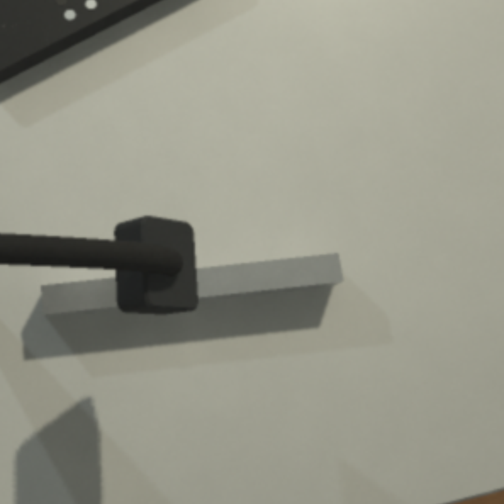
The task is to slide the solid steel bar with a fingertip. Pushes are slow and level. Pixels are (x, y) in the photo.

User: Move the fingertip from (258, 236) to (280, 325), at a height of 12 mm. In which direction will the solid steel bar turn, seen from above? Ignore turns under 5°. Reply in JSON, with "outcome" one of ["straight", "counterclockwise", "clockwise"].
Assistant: {"outcome": "clockwise"}

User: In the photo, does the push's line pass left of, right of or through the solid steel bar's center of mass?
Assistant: Right of it

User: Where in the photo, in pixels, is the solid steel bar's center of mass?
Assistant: (190, 285)

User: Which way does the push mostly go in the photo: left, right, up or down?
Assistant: down
